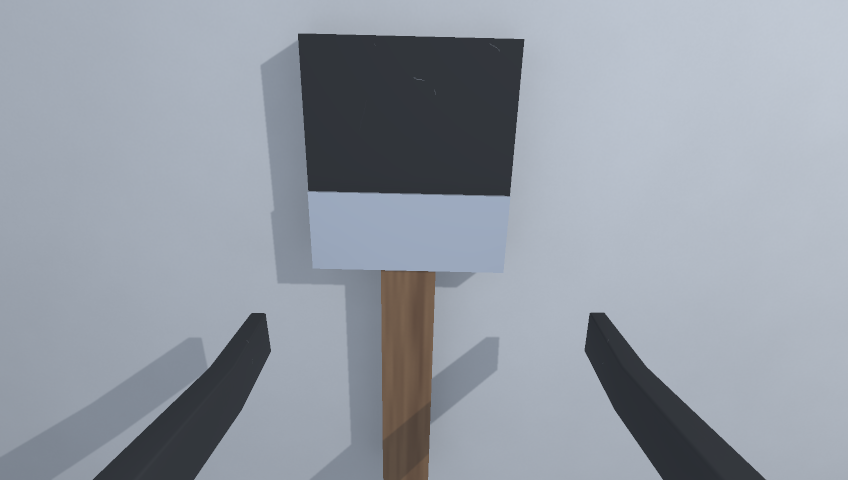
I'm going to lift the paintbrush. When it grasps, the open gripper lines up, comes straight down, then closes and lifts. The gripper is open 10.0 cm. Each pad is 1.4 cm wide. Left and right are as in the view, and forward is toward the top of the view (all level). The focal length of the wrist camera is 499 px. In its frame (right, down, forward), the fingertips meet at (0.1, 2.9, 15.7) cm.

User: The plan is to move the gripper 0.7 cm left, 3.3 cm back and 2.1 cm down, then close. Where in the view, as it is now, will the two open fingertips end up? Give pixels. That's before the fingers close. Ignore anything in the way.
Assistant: (275, 377) and (539, 377)

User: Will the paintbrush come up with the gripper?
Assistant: Yes

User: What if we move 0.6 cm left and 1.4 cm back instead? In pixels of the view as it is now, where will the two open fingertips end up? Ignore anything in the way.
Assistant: (256, 370) and (564, 369)

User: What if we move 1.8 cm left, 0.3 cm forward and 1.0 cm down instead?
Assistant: (220, 308) and (524, 307)
